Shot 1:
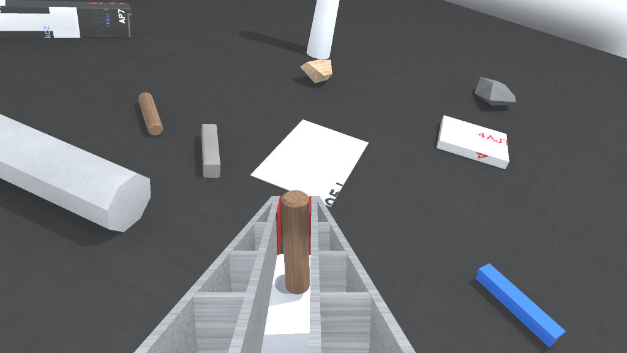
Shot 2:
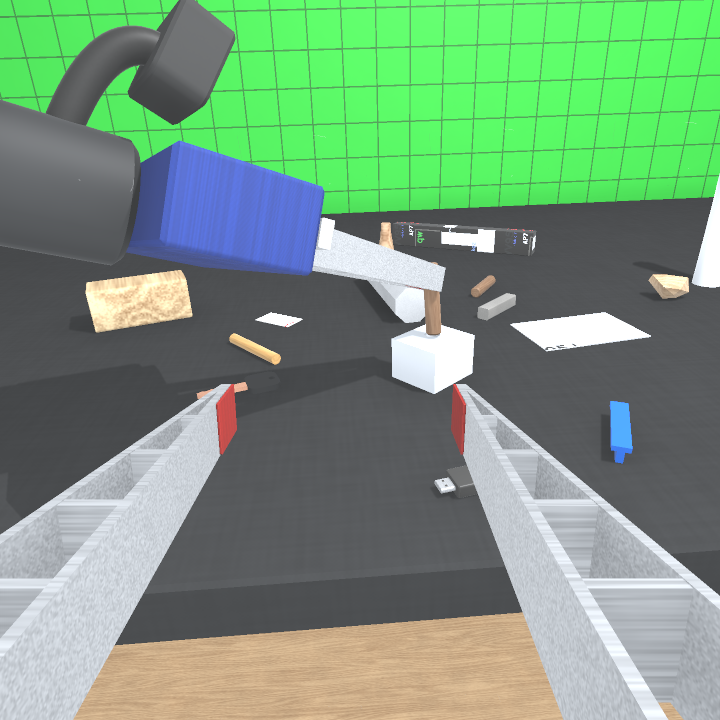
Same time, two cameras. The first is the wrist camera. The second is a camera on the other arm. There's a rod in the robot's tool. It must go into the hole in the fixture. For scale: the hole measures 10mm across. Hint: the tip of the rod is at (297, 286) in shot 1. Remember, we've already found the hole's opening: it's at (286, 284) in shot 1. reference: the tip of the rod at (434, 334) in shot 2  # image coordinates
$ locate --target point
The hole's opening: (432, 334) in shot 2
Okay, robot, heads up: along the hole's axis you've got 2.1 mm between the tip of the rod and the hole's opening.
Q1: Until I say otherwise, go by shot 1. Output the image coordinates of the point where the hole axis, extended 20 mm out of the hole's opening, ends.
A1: (294, 249)

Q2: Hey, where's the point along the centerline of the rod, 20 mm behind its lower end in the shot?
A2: (296, 249)

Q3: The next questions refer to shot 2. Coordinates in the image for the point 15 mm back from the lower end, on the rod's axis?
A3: (432, 310)

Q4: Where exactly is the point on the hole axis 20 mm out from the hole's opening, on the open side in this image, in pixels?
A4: (433, 304)

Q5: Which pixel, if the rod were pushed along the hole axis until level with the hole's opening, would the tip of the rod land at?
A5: (433, 337)

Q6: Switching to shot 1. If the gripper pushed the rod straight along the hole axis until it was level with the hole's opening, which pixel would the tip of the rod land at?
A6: (296, 290)

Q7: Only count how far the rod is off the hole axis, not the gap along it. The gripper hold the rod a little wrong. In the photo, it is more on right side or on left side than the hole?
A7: Right side

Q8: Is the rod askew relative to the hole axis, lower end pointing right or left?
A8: Right

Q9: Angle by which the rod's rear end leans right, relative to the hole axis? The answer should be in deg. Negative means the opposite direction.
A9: -10

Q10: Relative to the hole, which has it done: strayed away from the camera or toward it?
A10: toward

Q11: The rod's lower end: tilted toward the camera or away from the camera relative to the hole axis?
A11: Toward

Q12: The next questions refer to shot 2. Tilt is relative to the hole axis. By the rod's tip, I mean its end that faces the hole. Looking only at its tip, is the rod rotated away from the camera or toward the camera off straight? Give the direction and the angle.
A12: Toward the camera, 9°

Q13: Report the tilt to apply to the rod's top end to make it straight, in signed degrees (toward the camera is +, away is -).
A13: +9°

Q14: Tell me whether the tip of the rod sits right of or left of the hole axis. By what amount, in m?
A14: Right, 0.001 m

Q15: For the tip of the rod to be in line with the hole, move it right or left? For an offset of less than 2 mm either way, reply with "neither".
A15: neither
